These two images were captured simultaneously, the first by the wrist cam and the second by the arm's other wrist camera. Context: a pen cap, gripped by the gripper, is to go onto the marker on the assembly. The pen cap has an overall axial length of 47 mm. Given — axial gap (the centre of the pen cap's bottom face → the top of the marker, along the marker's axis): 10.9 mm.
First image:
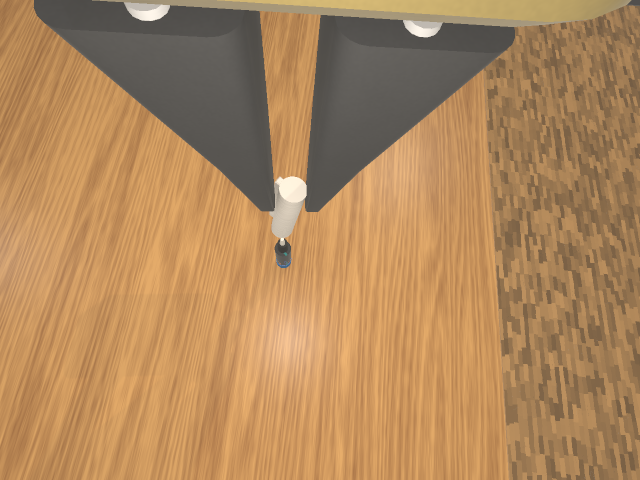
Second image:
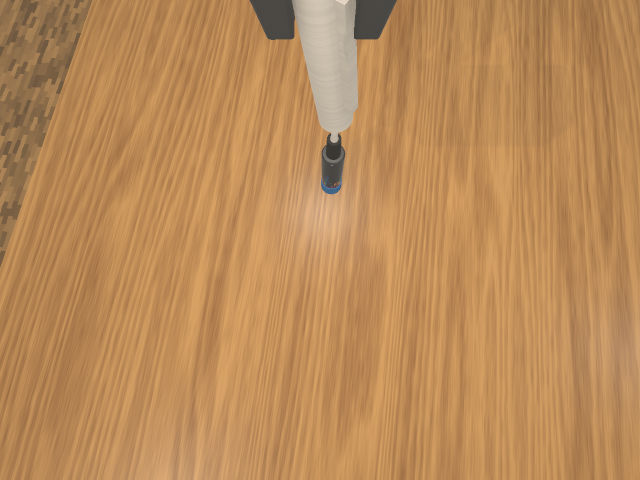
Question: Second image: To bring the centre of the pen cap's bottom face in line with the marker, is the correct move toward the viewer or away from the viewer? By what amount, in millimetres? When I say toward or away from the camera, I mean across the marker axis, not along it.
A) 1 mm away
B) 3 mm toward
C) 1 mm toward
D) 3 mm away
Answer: D
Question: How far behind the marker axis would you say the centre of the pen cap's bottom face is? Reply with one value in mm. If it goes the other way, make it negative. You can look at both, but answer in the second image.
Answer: -3
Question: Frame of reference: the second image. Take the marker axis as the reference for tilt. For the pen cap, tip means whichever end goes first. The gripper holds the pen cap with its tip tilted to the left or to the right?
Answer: The tip is tilted to the right.
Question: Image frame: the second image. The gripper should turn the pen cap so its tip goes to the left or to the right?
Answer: So the tip goes to the left.
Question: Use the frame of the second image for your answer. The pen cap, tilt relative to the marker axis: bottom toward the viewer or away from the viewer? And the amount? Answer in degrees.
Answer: 1° away
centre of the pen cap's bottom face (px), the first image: (281, 228)
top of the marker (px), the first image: (282, 239)
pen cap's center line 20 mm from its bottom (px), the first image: (286, 214)
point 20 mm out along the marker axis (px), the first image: (281, 227)
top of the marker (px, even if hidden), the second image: (334, 128)
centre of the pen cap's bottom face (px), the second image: (335, 117)
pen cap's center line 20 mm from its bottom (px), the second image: (330, 75)
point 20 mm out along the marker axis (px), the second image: (337, 92)
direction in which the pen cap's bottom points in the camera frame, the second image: [0.13, 0.22, 0.97]
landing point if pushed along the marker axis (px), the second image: (334, 135)
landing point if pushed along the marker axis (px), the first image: (282, 234)
